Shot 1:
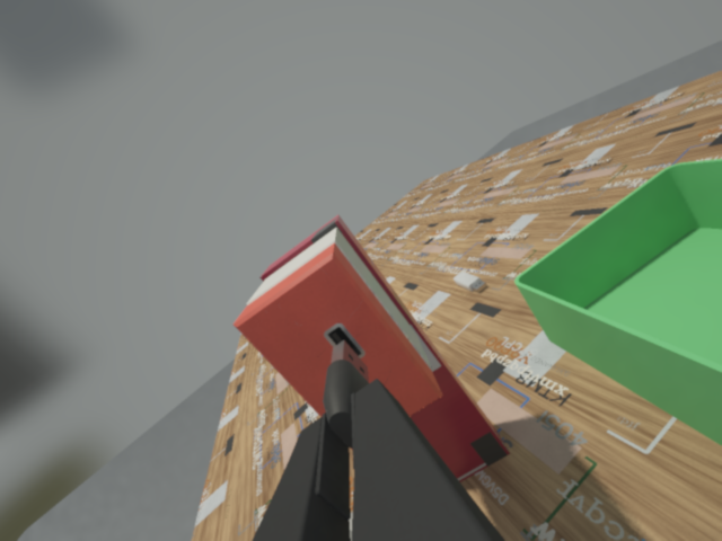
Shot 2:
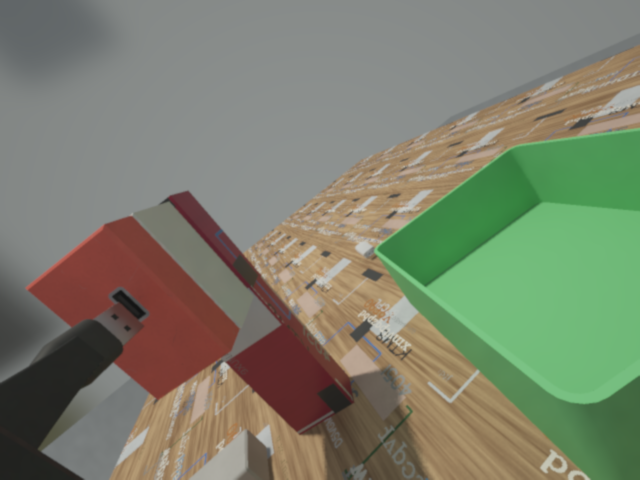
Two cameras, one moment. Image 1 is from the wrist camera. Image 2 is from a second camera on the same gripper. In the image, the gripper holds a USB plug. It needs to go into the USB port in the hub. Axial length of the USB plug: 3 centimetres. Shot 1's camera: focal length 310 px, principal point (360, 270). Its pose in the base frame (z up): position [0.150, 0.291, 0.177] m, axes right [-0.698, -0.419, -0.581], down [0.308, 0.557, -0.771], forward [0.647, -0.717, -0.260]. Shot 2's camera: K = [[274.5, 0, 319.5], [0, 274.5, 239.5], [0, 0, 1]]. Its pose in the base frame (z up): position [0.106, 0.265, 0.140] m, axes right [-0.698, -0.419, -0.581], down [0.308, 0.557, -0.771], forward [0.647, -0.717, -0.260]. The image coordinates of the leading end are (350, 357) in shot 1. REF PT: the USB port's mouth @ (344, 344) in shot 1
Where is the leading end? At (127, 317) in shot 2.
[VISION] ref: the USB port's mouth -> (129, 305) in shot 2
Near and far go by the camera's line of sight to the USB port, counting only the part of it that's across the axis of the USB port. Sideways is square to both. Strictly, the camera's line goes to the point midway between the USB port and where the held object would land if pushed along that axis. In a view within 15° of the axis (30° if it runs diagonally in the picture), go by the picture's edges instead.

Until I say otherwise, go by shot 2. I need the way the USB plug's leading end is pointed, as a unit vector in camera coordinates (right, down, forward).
[-0.03, -0.25, 0.97]

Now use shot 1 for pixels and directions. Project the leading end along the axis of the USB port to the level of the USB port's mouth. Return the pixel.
(350, 350)

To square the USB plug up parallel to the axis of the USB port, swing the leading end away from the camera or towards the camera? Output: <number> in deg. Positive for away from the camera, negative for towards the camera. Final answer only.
-2

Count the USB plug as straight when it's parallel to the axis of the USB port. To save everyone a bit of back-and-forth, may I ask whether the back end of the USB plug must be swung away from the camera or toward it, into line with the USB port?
Away

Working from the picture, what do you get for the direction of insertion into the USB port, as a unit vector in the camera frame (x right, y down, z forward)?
[-0.05, -0.28, 0.96]

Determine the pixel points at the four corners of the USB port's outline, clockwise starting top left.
(327, 334), (339, 326), (362, 353), (350, 361)

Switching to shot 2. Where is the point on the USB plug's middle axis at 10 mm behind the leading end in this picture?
(106, 334)

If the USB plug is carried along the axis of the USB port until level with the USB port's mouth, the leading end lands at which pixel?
(135, 310)

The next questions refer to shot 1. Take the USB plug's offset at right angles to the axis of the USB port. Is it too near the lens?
No

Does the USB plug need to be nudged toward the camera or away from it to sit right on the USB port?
Toward it

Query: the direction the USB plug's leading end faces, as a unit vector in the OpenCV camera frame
[-0.03, -0.25, 0.97]

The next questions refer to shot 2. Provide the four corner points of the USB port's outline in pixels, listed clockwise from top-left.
(111, 296), (120, 289), (146, 313), (137, 320)

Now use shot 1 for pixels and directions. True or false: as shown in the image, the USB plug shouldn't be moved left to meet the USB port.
False

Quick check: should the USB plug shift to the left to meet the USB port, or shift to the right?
It should shift to the left.

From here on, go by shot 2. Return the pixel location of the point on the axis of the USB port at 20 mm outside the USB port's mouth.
(86, 340)

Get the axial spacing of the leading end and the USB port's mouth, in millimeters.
4.4

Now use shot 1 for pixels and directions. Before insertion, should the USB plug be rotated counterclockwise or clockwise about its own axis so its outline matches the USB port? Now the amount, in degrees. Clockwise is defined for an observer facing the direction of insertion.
2° clockwise

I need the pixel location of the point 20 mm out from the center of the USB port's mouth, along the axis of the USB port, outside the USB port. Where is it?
(345, 383)

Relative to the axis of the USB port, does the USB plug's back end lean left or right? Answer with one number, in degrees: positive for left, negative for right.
1
